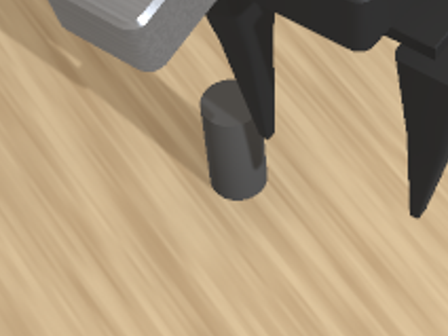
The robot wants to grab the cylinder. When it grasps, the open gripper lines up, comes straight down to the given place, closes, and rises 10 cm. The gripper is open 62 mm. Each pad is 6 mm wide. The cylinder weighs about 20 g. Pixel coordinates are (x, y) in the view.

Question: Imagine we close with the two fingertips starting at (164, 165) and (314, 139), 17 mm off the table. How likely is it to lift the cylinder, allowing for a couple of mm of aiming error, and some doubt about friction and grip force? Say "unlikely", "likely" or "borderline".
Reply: likely
